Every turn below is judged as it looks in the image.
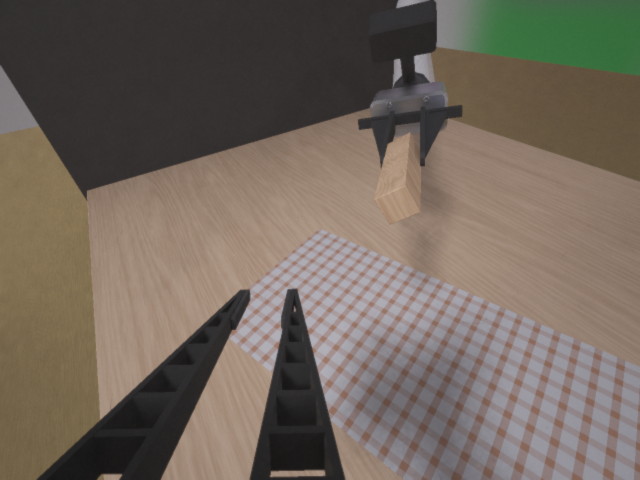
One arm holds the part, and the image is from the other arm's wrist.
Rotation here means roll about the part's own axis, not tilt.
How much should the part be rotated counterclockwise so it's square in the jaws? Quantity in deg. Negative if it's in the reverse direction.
-22.9
